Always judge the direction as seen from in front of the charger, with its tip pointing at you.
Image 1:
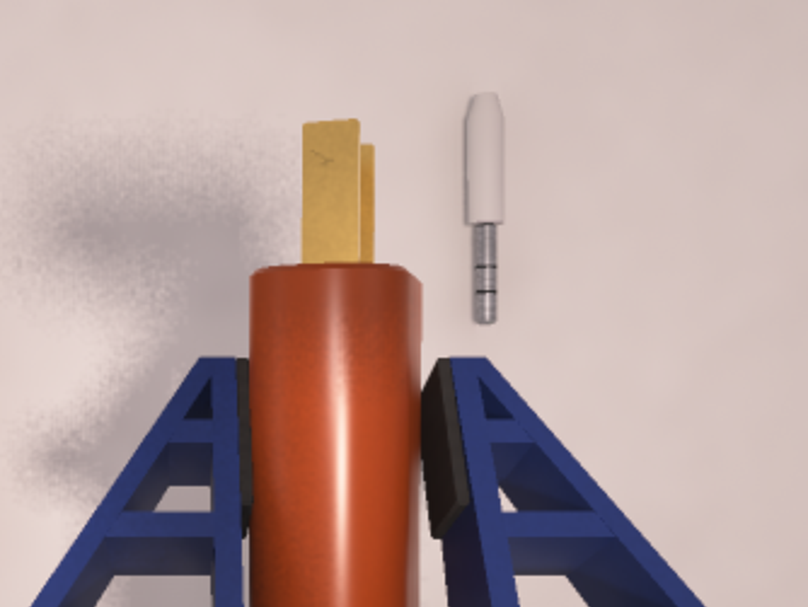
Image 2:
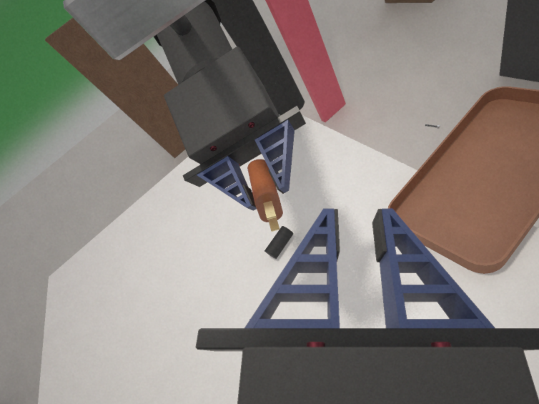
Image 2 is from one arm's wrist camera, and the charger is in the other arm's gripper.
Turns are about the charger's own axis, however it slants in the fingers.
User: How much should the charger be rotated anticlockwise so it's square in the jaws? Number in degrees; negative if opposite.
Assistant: +19
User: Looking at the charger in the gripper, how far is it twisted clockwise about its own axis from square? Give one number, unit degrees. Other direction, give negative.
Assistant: +19
